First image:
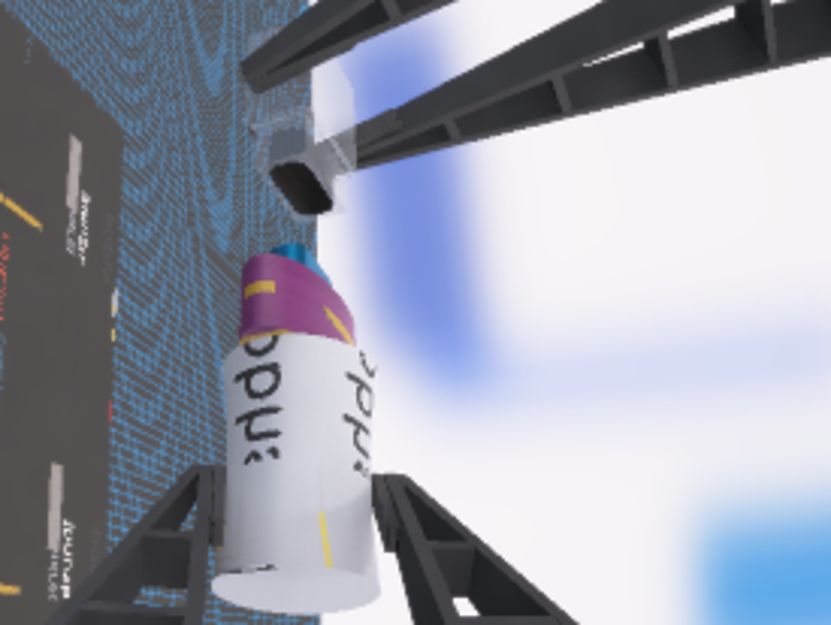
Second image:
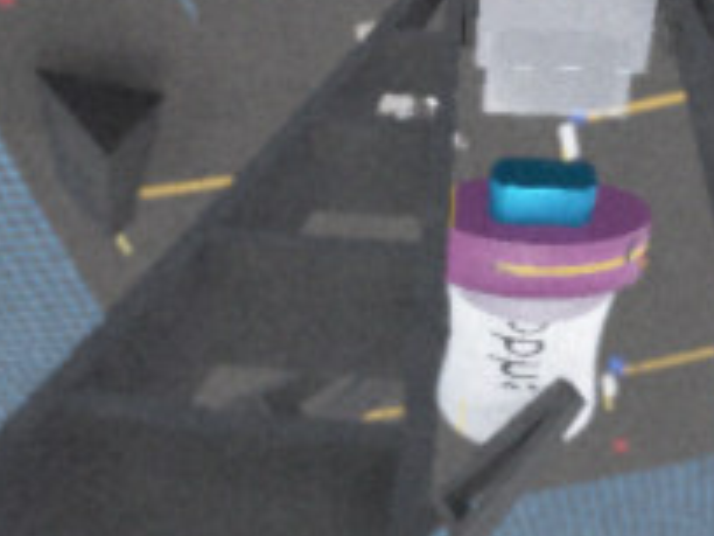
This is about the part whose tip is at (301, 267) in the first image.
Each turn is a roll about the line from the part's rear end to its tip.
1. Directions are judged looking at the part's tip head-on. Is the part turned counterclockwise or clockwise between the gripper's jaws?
clockwise

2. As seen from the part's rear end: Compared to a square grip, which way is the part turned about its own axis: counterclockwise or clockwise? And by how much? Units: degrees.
28° counterclockwise

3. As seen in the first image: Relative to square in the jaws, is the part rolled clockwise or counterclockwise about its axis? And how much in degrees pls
28° counterclockwise

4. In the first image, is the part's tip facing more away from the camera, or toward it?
away
